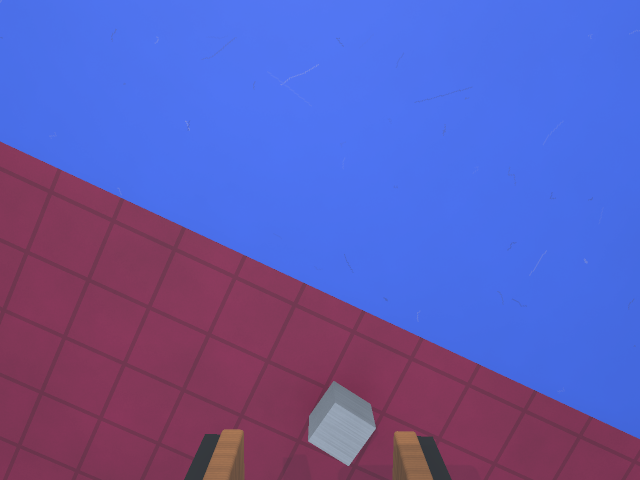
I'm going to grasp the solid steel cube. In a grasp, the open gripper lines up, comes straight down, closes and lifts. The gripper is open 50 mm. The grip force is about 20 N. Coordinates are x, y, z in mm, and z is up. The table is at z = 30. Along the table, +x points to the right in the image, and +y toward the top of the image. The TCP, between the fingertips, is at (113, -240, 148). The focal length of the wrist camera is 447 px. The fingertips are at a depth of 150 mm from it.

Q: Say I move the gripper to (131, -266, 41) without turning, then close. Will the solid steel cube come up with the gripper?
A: No

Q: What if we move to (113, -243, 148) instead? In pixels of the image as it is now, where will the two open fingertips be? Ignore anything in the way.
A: (244, 465) and (392, 466)

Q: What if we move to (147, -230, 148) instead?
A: (345, 430) and (494, 431)
